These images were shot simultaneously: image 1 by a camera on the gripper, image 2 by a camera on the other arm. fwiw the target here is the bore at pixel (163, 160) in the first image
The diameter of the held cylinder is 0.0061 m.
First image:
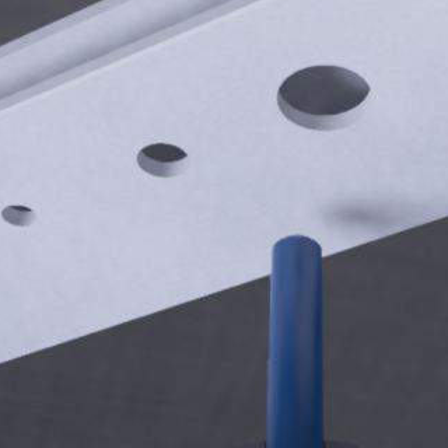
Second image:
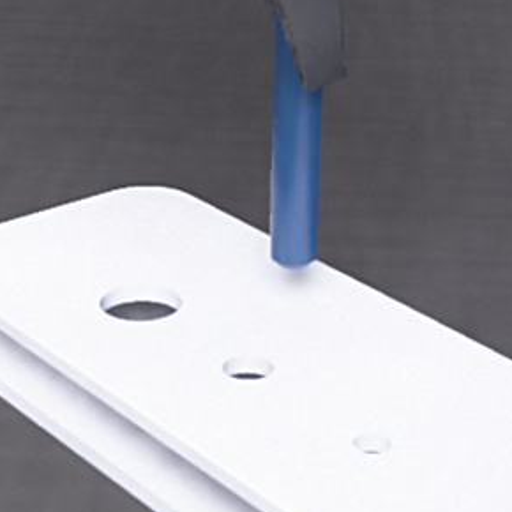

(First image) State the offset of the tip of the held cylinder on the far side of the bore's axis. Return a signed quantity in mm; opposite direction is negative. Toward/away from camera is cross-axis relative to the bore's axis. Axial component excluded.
7
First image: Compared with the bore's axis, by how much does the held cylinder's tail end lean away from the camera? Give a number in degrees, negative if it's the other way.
0.0
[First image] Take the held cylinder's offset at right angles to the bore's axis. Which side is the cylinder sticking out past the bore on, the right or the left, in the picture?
right
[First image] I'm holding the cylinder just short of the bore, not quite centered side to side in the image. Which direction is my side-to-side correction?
Leftward.
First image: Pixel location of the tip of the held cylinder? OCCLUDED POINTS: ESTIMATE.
(297, 244)
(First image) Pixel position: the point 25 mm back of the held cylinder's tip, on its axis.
(294, 438)
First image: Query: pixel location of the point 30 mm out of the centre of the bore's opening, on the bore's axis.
(134, 388)
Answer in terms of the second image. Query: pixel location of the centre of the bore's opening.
(248, 367)
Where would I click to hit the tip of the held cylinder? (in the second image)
(293, 262)
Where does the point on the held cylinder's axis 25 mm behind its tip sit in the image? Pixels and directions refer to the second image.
(298, 77)
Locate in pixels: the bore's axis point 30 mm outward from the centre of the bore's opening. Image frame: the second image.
(251, 136)
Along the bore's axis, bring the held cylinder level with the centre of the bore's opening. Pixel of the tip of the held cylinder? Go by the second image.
(292, 303)
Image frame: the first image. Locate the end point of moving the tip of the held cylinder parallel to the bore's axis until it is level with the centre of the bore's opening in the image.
(297, 205)
